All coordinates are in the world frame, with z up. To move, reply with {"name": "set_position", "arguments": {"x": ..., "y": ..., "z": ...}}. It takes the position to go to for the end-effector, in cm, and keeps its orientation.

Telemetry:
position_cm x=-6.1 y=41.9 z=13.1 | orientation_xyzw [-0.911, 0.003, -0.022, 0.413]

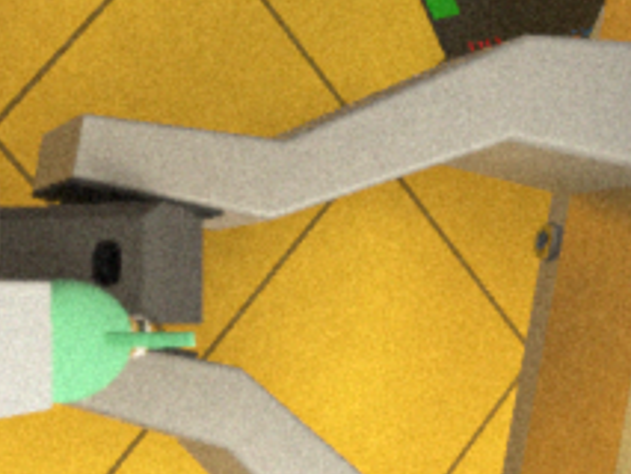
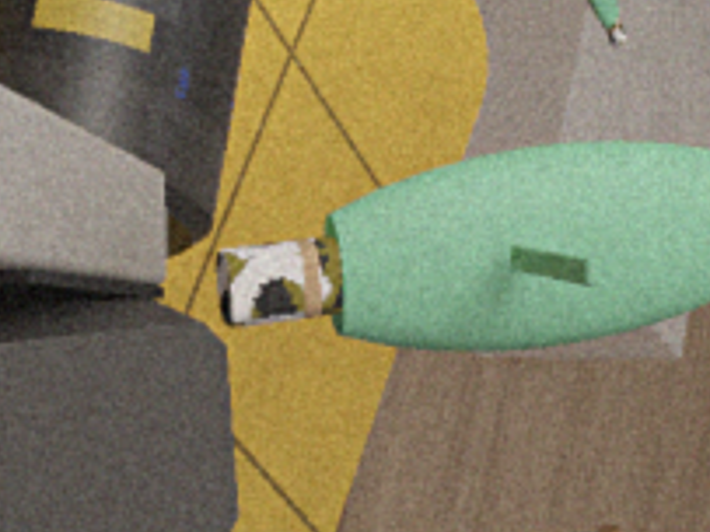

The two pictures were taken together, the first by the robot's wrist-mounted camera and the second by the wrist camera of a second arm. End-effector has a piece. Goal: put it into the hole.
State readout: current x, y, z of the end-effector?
x=-6.1 y=41.9 z=13.1
